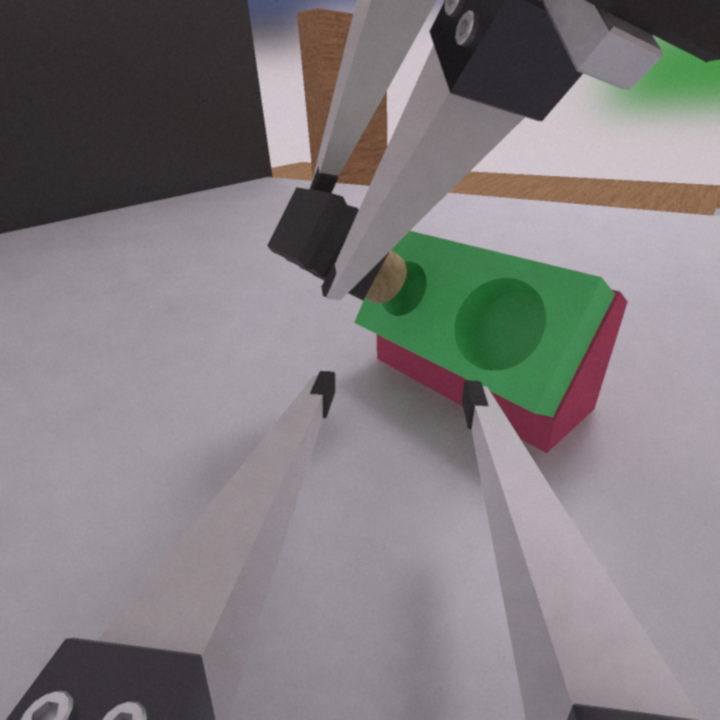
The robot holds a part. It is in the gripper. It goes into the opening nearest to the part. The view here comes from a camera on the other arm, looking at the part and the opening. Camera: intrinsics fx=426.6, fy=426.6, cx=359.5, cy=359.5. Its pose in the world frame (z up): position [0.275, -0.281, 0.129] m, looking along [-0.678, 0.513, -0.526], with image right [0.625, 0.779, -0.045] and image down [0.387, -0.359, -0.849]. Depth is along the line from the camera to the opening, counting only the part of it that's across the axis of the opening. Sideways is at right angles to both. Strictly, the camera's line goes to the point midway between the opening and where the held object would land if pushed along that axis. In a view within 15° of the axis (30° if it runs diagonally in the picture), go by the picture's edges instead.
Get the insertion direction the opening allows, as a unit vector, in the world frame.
[-0.02, 0.83, -0.56]
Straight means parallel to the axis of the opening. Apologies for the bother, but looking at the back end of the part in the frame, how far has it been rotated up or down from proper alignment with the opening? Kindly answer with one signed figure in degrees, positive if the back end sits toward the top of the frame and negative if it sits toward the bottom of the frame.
+5°
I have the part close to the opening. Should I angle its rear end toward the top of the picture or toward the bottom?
Bottom
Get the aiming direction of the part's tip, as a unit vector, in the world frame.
[0.10, 0.77, -0.63]
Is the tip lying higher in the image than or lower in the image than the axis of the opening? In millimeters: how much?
higher, 0.2 mm
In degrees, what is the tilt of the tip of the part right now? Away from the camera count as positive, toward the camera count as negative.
-8°
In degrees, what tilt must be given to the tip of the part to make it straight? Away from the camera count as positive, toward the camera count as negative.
+8°
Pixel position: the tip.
[386, 280]
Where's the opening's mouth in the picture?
[402, 288]
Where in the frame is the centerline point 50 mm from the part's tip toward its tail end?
[301, 224]
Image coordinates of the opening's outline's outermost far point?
[384, 279]
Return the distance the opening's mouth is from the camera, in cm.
20.6 cm
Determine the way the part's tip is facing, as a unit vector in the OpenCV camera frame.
[0.69, 0.30, 0.66]
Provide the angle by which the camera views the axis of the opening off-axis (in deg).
41 degrees
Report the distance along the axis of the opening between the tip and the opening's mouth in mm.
11.8 mm
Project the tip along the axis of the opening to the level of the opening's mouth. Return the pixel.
[401, 287]
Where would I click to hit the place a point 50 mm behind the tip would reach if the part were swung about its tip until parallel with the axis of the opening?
[304, 238]
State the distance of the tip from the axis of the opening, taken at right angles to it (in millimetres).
0.7 mm
